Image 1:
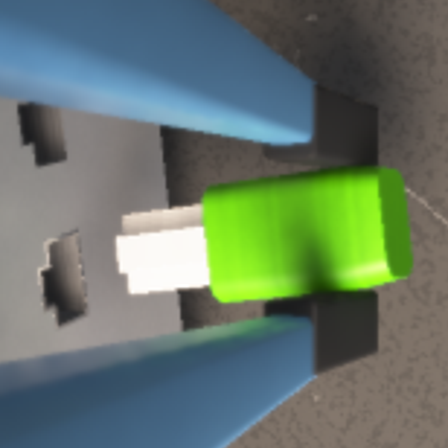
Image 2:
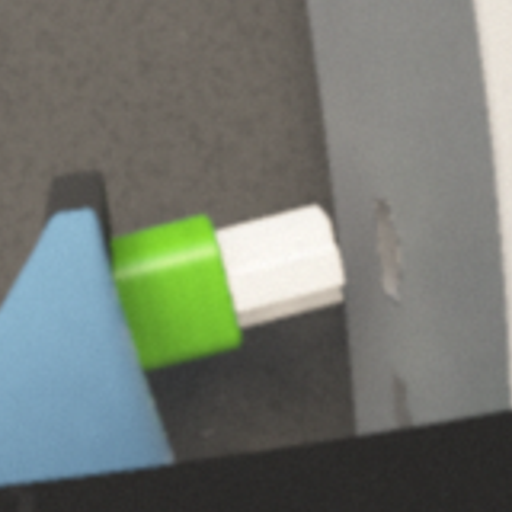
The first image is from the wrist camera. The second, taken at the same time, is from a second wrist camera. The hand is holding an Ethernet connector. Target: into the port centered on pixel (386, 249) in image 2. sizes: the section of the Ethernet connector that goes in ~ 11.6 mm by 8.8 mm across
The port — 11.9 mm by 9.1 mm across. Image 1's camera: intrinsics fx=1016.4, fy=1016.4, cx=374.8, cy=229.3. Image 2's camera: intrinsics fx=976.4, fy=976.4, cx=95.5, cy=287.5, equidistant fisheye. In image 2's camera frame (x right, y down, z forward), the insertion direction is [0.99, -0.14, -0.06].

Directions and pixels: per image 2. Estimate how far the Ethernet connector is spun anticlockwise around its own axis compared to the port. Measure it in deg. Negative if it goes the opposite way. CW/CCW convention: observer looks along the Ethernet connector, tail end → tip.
-12

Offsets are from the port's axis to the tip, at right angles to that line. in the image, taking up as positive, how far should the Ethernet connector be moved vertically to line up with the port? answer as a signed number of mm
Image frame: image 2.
-0.7 mm

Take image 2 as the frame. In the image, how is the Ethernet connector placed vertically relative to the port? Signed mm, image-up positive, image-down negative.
+0.7 mm

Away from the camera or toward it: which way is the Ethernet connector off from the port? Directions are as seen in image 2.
away

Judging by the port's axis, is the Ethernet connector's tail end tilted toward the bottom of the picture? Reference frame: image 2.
yes
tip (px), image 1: (138, 254)
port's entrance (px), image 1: (67, 279)
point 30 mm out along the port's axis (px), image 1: (258, 282)
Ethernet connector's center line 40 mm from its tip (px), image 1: (385, 224)
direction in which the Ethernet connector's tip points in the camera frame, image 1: [-0.93, 0.11, 0.34]
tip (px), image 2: (331, 252)
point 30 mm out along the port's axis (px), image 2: (151, 282)
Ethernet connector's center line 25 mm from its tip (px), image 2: (153, 298)
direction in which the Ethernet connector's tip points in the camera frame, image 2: [0.97, -0.25, -0.07]
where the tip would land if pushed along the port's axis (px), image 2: (366, 247)
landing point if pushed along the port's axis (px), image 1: (108, 253)

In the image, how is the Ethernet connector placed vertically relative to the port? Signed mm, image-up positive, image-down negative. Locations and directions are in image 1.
+3.8 mm

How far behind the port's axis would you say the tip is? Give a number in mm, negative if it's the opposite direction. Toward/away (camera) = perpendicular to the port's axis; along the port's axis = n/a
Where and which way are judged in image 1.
10.3

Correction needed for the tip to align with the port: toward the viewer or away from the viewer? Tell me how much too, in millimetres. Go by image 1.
toward, 10.3 mm
